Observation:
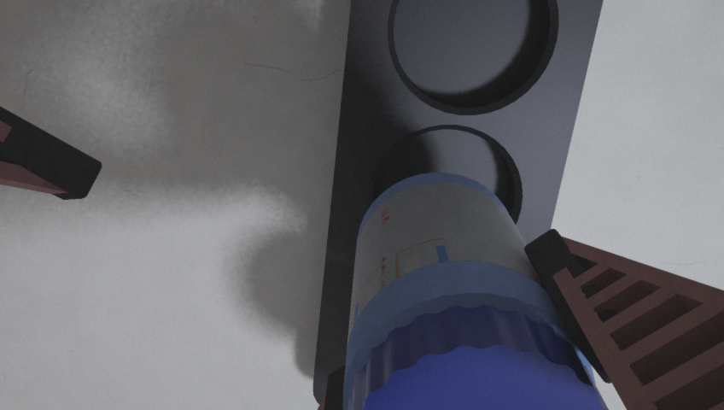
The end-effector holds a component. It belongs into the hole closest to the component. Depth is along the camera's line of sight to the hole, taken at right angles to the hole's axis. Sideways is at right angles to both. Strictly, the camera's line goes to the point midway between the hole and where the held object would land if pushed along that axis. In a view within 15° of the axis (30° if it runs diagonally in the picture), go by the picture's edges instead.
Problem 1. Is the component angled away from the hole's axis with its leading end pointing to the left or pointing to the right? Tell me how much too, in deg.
3° right

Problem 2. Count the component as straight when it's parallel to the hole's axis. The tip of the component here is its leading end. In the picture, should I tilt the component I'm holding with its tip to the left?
Yes

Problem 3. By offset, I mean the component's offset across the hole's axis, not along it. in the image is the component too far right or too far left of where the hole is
too far left

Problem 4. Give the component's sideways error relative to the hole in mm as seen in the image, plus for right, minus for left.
-7.6 mm

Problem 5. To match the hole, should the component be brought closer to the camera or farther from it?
Closer
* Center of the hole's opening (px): (444, 201)
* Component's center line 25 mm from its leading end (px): (443, 285)
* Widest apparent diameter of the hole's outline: 145 px
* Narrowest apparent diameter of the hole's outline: 134 px
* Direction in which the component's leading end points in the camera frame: [0.03, -0.34, 0.94]
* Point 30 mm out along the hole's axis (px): (460, 236)
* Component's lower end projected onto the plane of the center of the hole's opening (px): (425, 215)
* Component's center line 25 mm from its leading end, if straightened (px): (448, 284)
